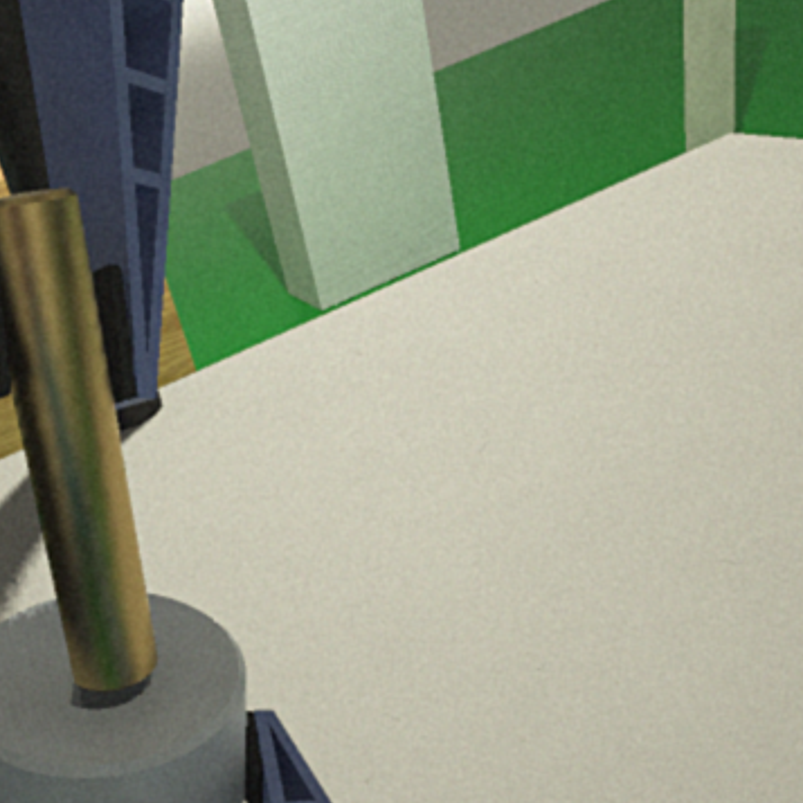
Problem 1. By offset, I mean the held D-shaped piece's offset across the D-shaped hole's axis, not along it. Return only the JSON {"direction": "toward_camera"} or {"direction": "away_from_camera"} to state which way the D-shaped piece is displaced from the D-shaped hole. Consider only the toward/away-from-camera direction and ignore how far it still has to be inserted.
{"direction": "toward_camera"}
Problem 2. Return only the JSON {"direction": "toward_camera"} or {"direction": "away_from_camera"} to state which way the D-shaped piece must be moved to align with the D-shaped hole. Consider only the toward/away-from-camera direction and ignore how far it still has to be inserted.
{"direction": "away_from_camera"}
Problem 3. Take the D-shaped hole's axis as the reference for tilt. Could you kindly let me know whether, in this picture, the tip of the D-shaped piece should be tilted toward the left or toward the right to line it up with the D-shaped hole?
The tip should be tilted toward the left.
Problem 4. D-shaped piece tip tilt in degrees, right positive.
6
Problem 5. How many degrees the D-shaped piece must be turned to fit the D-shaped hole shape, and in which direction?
22° counterclockwise
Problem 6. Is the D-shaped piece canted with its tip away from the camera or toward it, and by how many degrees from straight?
Tip toward the camera, 7°
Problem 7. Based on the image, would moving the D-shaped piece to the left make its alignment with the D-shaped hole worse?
No
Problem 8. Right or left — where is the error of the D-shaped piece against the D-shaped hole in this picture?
Right
